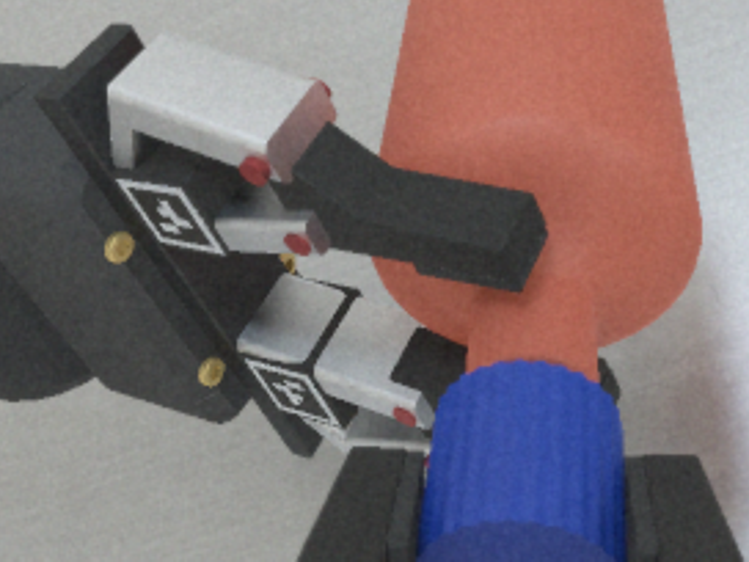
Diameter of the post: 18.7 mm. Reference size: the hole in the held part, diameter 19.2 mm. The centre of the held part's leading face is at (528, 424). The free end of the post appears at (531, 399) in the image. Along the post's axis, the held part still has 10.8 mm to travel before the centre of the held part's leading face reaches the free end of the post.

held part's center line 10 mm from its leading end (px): (524, 502)
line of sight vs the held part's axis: 54 degrees

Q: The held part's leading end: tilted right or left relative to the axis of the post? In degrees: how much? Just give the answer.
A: 2 degrees right

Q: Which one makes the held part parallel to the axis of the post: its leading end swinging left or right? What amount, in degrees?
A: 2 degrees left

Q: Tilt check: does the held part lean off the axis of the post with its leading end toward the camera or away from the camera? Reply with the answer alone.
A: away

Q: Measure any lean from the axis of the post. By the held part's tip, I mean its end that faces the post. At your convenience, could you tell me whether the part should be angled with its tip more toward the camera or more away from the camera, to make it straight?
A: Toward
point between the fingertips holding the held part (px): (523, 495)
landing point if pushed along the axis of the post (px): (529, 349)

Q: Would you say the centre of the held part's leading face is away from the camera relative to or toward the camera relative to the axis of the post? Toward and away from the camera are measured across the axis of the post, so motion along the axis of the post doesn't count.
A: toward
